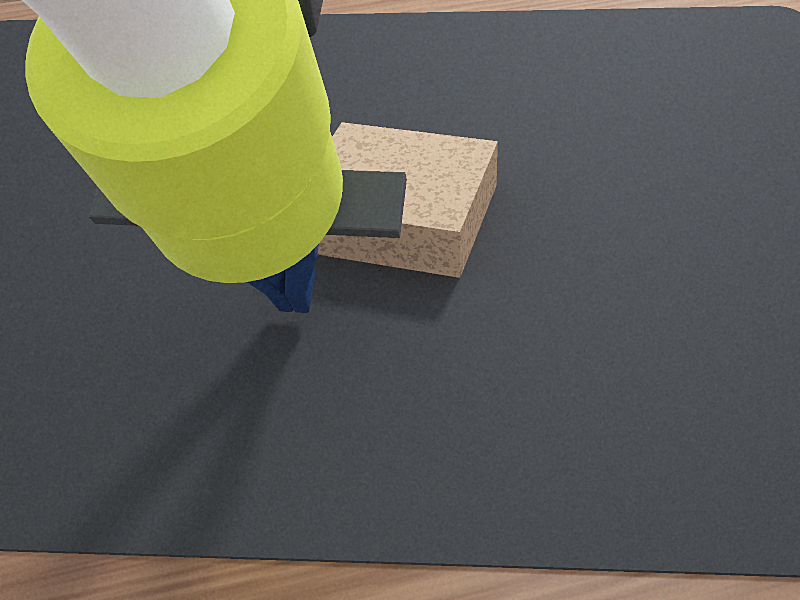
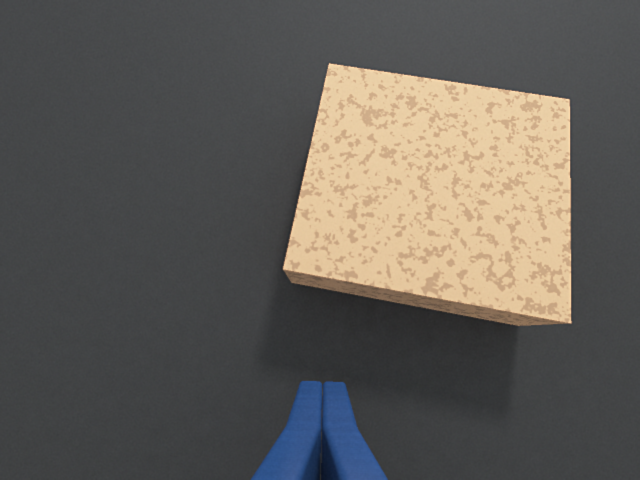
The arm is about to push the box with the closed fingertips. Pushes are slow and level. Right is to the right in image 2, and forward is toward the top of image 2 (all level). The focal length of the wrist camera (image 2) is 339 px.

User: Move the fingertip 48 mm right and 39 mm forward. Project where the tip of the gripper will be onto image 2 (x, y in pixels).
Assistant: (471, 279)

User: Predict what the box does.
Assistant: It slides, and turns counterclockwise by about 20° (seen from above).
